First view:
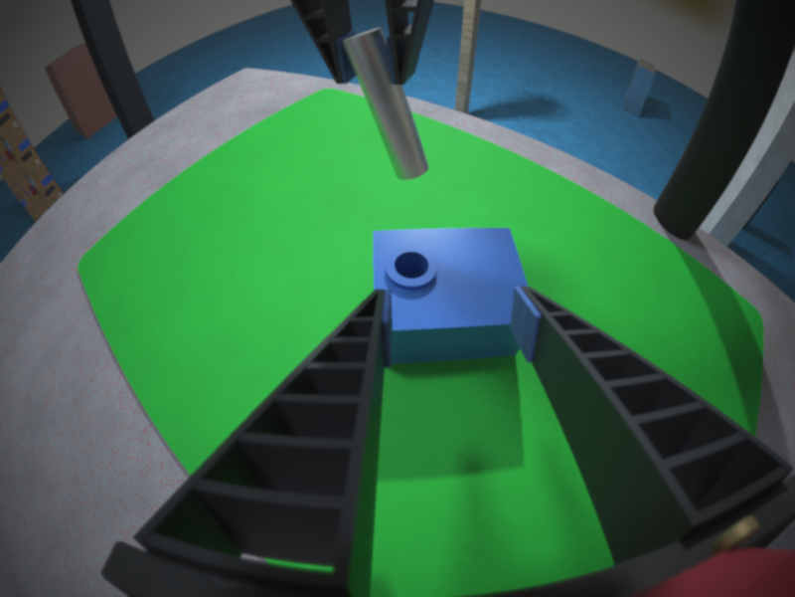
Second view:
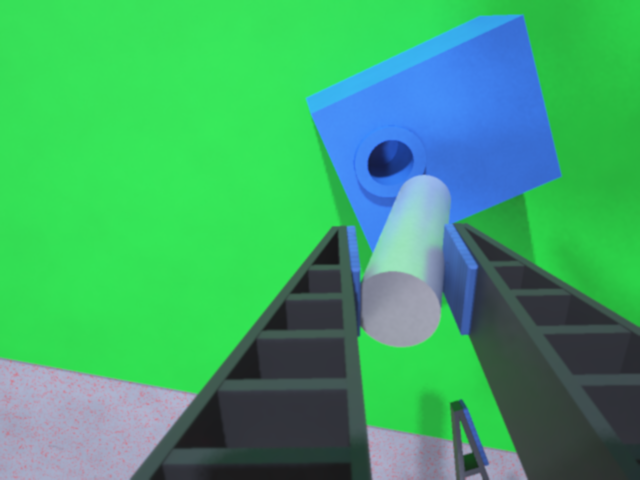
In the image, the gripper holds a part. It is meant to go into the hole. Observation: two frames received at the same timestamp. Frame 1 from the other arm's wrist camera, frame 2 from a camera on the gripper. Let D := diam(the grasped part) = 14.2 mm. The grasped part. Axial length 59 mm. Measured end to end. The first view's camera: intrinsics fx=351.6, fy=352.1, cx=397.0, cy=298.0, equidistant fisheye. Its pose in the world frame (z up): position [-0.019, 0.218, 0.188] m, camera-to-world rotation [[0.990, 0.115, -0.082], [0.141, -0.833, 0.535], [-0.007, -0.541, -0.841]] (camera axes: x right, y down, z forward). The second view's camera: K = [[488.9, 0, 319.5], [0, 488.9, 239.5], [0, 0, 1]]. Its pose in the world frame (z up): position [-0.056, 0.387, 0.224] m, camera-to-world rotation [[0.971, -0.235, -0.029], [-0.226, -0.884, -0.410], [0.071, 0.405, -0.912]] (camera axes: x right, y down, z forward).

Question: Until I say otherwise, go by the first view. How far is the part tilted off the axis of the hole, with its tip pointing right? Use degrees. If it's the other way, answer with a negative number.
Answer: 18.1

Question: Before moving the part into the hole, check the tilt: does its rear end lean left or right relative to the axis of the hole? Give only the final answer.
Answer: Left

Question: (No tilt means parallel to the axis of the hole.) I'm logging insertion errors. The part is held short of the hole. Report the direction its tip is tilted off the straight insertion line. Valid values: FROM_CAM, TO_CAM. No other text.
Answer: TO_CAM

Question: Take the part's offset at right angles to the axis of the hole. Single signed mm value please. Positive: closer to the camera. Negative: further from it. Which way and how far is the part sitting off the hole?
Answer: -5

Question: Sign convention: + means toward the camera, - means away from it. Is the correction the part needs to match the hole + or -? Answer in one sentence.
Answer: The correction is +.
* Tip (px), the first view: [412, 170]
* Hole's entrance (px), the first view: [411, 264]
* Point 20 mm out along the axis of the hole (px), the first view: [412, 238]
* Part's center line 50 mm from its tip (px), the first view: [370, 56]
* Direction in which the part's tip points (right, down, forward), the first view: [0.31, 0.62, 0.72]
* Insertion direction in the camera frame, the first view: [0.01, 0.54, 0.84]
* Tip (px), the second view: [423, 200]
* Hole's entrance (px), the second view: [390, 163]
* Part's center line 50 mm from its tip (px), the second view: [402, 284]
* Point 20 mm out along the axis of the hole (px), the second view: [402, 178]
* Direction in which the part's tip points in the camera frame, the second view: [0.27, -0.37, 0.89]
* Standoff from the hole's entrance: 56 mm
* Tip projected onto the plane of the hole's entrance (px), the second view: [384, 151]
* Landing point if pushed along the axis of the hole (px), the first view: [409, 256]

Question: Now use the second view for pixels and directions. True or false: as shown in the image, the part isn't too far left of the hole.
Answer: False

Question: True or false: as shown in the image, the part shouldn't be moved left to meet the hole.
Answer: True

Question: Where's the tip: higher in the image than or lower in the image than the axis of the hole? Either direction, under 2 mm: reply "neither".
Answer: Higher

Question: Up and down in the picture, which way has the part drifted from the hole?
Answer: Up
